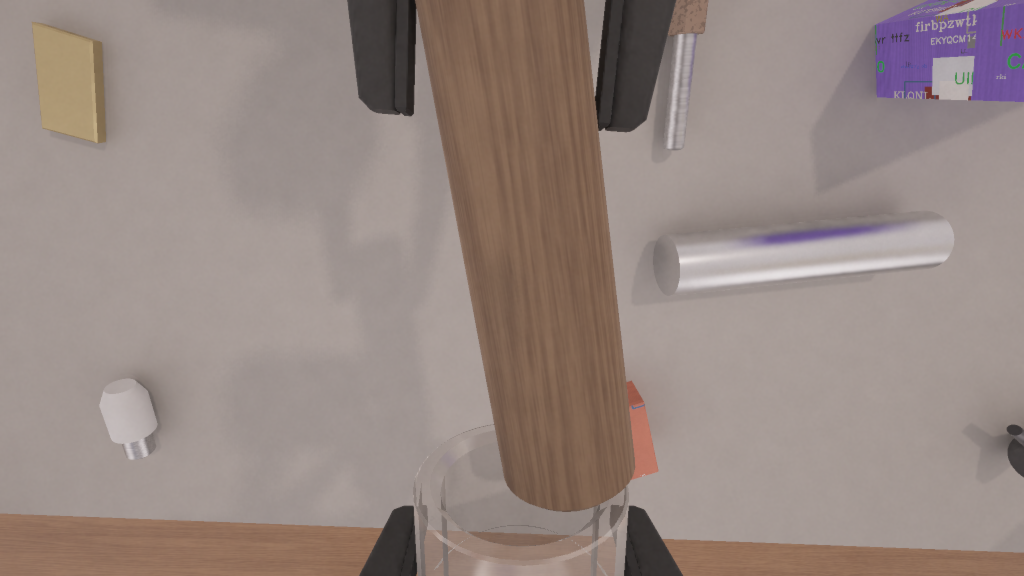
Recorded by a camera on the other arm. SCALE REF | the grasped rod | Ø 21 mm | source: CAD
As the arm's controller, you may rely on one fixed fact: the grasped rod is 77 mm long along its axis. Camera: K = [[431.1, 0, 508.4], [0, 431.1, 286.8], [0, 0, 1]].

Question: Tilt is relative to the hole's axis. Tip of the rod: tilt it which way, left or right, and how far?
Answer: 9° to the left
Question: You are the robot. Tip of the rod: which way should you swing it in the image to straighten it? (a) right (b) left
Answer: b
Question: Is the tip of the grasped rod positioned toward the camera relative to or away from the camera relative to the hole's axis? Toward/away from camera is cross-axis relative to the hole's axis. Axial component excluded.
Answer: toward
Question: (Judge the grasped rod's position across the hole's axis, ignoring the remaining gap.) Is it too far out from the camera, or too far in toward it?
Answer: Too far in toward the camera, 0.9 mm.
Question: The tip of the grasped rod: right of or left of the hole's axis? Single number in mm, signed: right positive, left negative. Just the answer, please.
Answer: 8.0
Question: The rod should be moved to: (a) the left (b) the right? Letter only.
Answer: a
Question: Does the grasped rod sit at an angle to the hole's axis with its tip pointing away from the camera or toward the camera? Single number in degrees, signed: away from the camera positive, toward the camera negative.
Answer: 1
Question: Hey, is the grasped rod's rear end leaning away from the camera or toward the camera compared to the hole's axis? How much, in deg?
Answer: 1 degree toward
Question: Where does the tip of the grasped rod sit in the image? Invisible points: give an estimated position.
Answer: [569, 473]
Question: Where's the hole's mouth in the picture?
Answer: [520, 475]
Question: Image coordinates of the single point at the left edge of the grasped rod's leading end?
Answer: [517, 477]
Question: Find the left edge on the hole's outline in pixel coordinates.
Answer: [442, 470]
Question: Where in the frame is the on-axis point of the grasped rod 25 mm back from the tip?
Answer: [547, 327]
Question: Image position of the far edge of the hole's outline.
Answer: [524, 432]
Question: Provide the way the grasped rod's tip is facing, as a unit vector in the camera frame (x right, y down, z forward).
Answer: [0.16, 0.96, 0.21]
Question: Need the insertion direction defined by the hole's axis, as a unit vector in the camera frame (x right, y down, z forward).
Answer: [0.00, 0.98, 0.21]
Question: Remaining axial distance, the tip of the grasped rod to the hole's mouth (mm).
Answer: 1.5 mm
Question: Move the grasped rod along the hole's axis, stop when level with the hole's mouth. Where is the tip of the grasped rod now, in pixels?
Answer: [569, 481]
